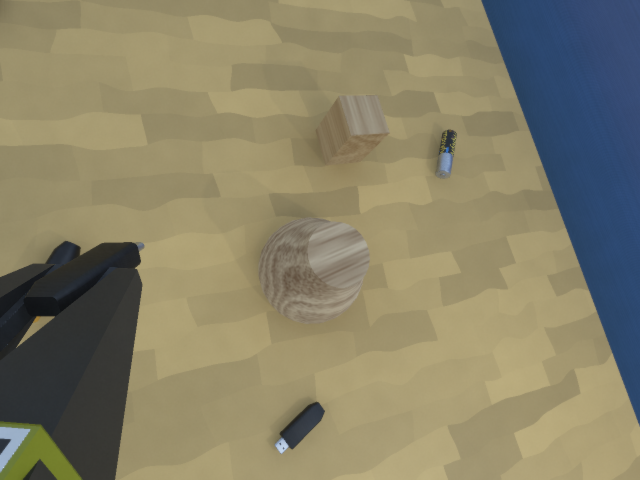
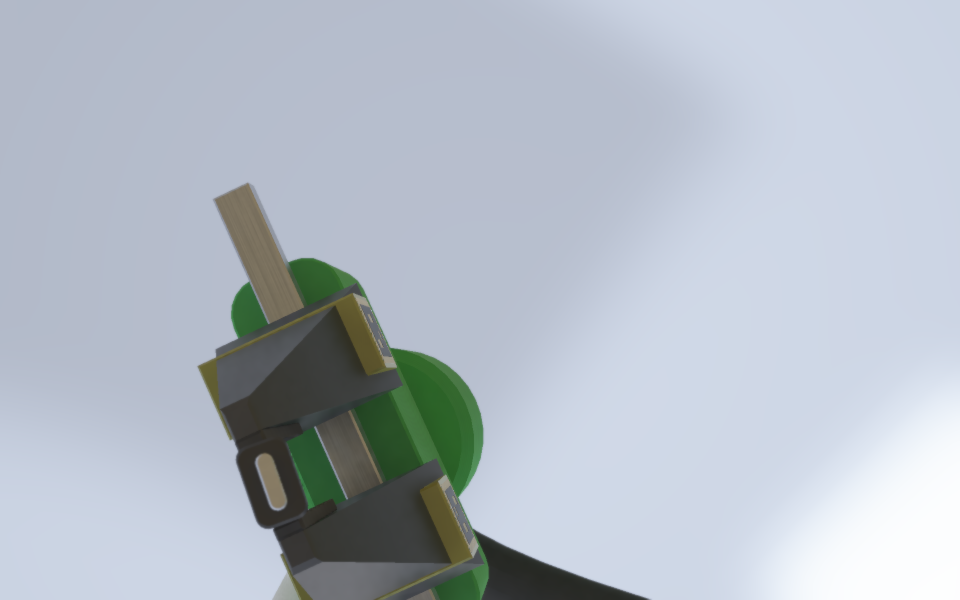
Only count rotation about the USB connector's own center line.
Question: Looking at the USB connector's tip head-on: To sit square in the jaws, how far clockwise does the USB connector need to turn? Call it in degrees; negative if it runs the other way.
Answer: -5
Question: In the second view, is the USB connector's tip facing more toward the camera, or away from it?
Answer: Toward
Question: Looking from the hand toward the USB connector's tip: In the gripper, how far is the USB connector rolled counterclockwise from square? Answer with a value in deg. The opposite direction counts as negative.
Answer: +5
